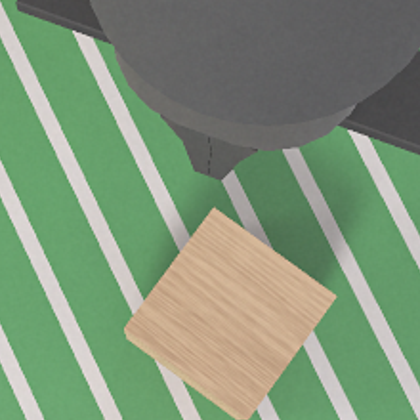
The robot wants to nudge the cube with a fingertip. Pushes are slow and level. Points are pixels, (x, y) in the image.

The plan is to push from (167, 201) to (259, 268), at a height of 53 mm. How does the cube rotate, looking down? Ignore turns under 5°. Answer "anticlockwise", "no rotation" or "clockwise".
clockwise
